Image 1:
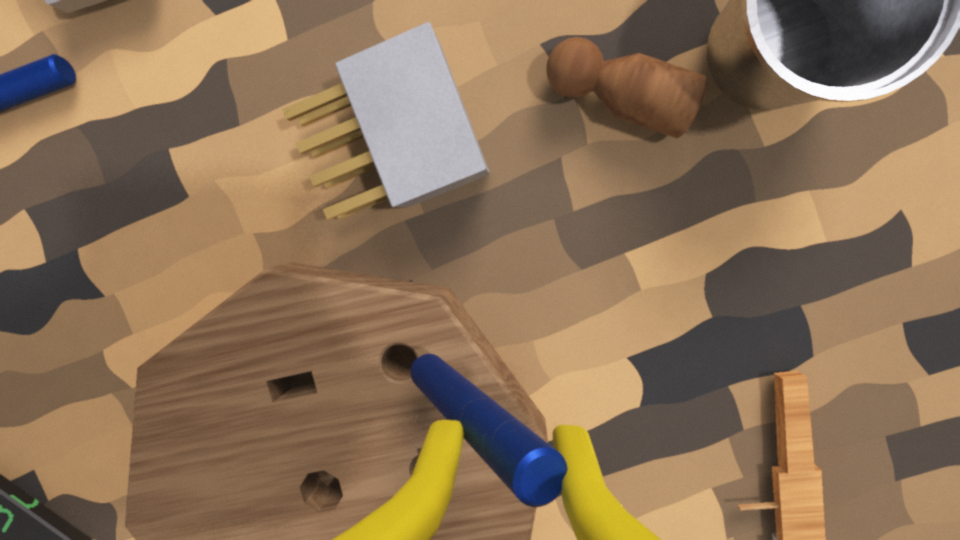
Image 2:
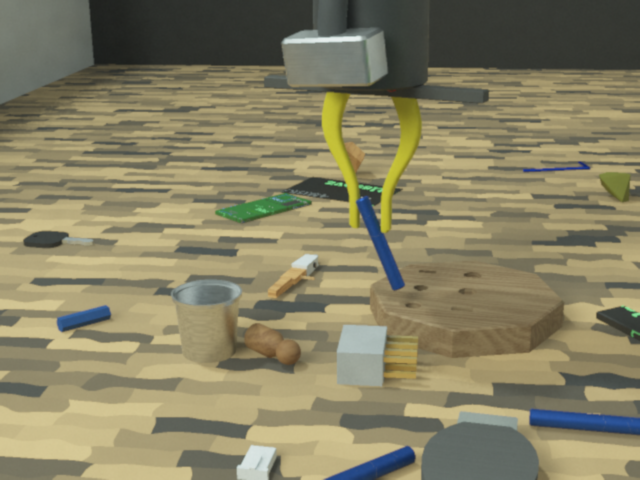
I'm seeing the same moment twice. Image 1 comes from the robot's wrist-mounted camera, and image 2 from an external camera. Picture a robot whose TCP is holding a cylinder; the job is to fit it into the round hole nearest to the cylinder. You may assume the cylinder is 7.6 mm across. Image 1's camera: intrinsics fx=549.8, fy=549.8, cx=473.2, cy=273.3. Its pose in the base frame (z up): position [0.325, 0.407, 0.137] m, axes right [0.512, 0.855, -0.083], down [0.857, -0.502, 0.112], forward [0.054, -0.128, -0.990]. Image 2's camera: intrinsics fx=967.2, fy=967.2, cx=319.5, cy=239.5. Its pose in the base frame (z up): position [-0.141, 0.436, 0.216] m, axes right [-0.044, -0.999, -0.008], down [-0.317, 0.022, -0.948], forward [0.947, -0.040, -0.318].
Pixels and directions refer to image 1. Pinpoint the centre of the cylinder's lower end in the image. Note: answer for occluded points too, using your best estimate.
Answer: x=427, y=370
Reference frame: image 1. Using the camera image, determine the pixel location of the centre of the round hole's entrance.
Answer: x=399, y=363
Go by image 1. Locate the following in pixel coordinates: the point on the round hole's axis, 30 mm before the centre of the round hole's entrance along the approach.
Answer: x=361, y=410
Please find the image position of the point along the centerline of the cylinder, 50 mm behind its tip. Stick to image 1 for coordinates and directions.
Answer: x=533, y=470
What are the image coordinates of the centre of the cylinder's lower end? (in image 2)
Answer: x=399, y=288
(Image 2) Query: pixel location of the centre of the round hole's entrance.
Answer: x=413, y=304
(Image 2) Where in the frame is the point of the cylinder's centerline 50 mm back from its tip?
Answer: x=363, y=203
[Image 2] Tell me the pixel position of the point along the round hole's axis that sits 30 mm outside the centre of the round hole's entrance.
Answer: x=414, y=252
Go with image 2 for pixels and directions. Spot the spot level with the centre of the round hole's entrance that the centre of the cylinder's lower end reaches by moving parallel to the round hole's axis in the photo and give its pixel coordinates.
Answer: x=398, y=302
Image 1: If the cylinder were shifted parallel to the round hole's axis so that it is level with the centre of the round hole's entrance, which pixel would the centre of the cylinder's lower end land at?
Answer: x=433, y=359
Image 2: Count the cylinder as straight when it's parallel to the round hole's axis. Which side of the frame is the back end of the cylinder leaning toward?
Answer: Left
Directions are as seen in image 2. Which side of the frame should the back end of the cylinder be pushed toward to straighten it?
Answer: Right
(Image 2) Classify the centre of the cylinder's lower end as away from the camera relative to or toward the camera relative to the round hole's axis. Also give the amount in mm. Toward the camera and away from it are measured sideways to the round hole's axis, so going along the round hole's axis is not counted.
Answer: Away, 2 mm
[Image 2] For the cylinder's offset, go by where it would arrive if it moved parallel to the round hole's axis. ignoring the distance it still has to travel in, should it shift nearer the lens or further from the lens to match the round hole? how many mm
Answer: nearer the lens, 2 mm
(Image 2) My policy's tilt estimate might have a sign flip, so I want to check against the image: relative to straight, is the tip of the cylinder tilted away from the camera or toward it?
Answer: The tip is tilted toward the camera.
